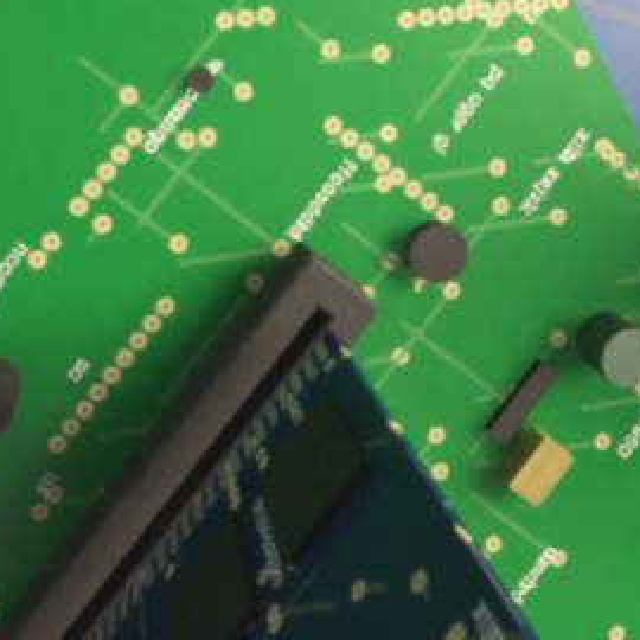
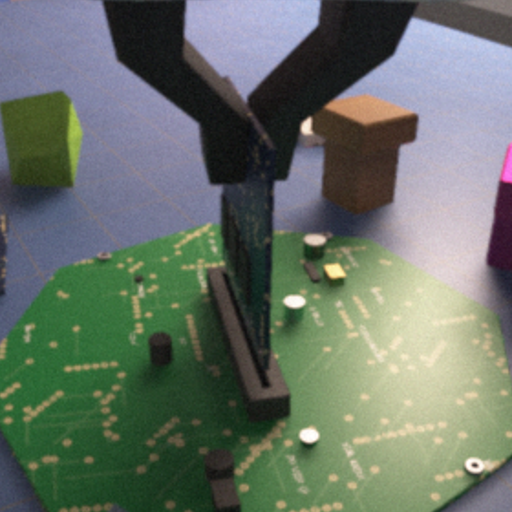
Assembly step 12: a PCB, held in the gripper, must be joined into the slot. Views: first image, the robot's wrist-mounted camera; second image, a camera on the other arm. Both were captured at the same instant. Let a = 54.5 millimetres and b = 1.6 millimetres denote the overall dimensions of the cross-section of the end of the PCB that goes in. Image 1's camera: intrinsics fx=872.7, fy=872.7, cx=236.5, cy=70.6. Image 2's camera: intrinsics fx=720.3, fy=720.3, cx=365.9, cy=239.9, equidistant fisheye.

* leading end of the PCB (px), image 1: (170, 542)
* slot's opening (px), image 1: (169, 513)
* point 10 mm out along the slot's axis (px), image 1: (174, 573)
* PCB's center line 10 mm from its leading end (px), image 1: (177, 609)
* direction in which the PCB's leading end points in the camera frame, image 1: [-0.13, -0.08, 0.99]
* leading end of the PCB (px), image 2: (242, 308)
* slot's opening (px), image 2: (242, 323)
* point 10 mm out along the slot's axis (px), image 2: (242, 292)
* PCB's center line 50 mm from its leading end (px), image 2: (245, 129)
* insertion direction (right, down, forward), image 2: [-0.09, 0.88, 0.47]
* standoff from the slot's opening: 5.1 mm
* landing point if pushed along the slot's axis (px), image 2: (243, 323)
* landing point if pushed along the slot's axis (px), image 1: (168, 514)
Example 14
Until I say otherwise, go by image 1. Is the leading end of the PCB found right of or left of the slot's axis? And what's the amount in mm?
left, 0.1 mm
